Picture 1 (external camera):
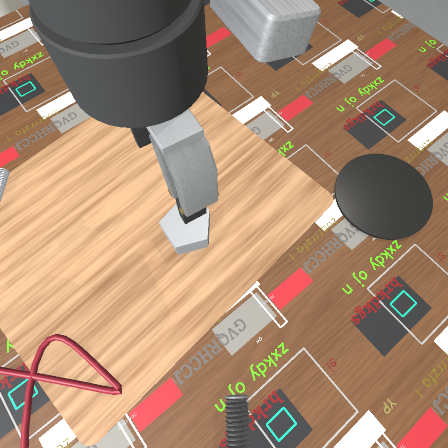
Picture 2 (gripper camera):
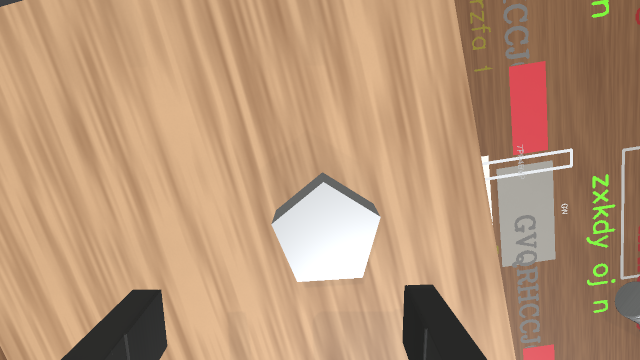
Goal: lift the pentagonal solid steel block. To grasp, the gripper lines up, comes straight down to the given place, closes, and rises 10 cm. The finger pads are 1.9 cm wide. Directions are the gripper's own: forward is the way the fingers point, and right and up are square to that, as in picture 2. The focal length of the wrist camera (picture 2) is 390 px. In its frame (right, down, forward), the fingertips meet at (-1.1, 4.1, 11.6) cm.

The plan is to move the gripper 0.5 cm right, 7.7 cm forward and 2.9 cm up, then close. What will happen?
A finger catches its edge, and pushes it aside.

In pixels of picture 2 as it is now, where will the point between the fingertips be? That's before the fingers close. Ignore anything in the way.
(304, 171)

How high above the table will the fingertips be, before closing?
1.2 cm

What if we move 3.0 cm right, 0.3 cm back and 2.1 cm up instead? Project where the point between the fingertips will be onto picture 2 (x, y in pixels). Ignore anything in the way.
(389, 253)

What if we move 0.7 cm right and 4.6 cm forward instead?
(309, 253)
